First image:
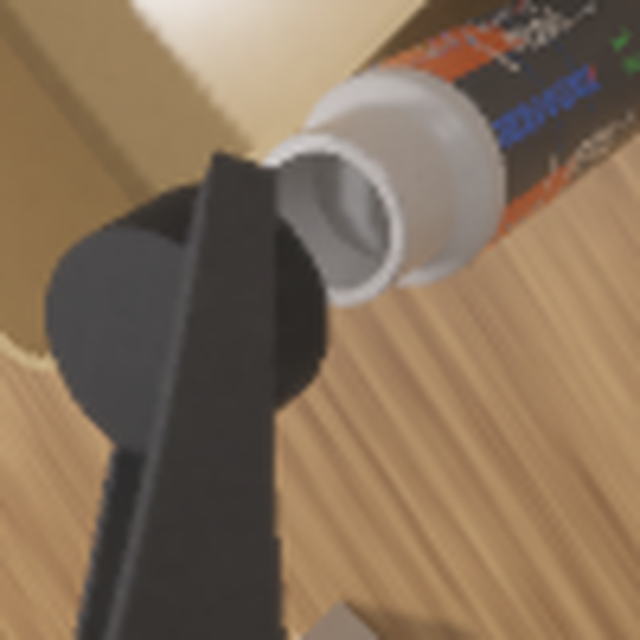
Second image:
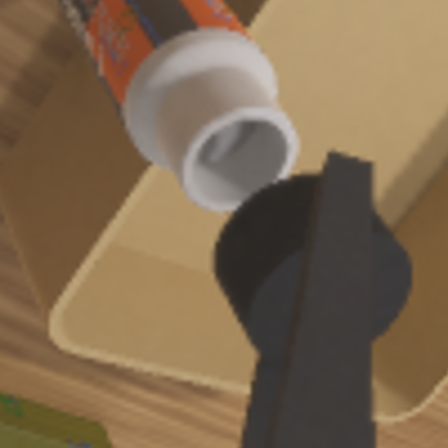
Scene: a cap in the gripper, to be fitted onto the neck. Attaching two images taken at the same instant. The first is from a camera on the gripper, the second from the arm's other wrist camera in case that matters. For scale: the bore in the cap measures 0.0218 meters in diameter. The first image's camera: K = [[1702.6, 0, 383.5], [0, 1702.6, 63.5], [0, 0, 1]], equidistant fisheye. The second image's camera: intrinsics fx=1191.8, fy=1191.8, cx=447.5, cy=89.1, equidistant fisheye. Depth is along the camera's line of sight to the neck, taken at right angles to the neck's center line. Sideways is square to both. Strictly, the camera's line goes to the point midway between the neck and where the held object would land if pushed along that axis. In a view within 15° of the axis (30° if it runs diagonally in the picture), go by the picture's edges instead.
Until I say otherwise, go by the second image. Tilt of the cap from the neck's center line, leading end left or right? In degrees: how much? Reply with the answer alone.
right, 1 degree
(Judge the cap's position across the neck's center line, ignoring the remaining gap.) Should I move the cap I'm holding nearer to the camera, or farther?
I should move it farther.
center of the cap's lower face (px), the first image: [224, 297]
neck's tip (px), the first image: [325, 221]
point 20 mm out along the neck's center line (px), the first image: [225, 282]
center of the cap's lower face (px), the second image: [292, 241]
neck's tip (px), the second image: [240, 162]
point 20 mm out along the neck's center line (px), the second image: [293, 241]
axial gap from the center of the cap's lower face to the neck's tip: 21.0 mm
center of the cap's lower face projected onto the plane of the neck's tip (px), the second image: [236, 157]
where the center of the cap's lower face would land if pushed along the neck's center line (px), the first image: [330, 233]
